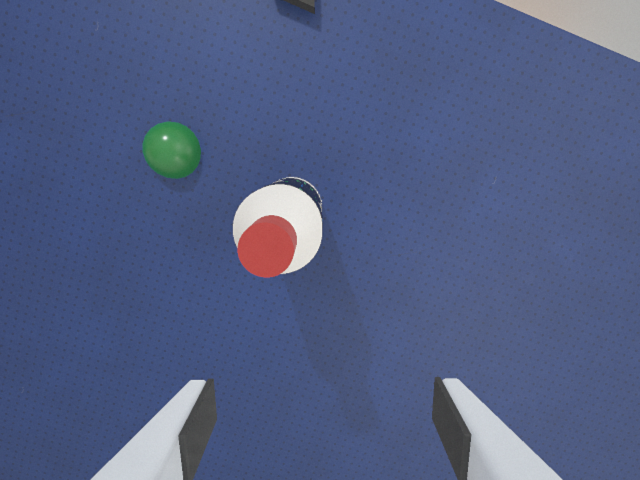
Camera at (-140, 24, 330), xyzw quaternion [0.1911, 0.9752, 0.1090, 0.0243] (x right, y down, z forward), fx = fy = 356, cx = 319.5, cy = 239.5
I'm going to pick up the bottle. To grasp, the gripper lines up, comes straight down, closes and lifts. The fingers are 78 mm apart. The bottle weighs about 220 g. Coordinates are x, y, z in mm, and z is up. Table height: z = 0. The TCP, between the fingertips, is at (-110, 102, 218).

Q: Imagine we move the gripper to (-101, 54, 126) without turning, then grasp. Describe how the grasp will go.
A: It's held firmly, and lifts cleanly.

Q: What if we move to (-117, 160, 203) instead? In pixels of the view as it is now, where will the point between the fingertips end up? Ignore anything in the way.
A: (391, 479)

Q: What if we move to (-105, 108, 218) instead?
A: (319, 416)

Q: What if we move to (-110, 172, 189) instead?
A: (378, 477)

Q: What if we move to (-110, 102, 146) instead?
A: (324, 313)

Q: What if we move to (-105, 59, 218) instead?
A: (262, 299)

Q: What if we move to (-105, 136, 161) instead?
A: (339, 383)

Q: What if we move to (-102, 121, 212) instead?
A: (323, 434)

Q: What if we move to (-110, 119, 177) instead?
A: (336, 371)
